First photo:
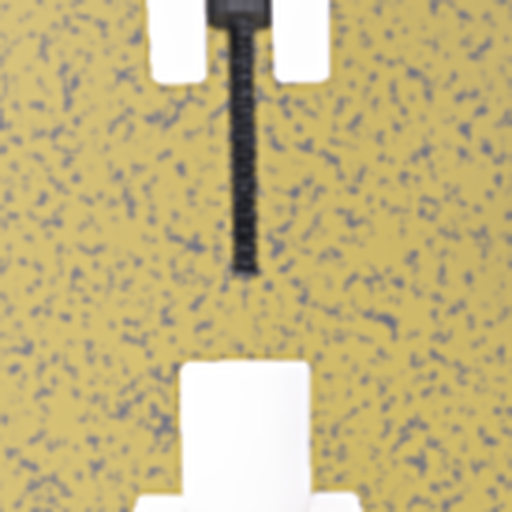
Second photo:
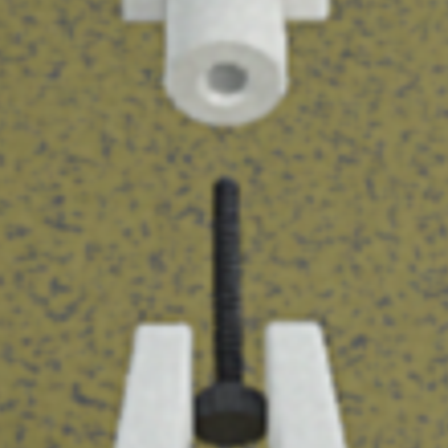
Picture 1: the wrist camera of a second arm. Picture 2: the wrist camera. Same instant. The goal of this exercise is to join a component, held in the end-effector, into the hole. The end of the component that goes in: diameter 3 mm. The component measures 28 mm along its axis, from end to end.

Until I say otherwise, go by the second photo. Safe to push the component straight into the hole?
Not yet. Swing the component's back end 5° toward the viewer, pivoting on its tip. Shift the component 6 mm toward the viewer. Then push it straight in.
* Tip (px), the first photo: (245, 277)
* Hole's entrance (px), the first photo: (245, 364)
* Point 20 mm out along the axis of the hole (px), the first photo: (240, 149)
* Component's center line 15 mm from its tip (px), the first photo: (242, 124)
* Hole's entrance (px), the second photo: (226, 84)
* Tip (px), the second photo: (225, 185)
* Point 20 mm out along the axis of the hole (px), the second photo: (228, 234)
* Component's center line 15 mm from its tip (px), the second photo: (227, 312)
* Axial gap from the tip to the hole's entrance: 8 mm
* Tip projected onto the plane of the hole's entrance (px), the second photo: (224, 125)
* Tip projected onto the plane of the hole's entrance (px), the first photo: (247, 362)
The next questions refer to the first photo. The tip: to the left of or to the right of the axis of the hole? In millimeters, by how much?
0 mm
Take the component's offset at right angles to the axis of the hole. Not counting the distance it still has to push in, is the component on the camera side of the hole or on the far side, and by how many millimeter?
On the far side, 6 mm.
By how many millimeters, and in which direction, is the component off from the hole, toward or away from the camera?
6 mm away from the camera
